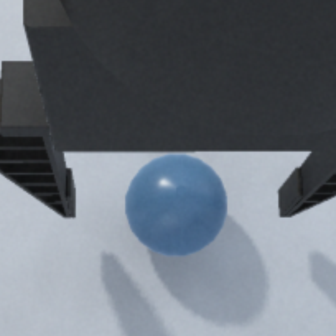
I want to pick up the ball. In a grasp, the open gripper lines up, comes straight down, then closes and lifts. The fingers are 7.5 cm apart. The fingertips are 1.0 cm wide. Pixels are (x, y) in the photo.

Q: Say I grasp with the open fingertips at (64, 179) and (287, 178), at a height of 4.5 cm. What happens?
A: The fingers miss it, and close on air.
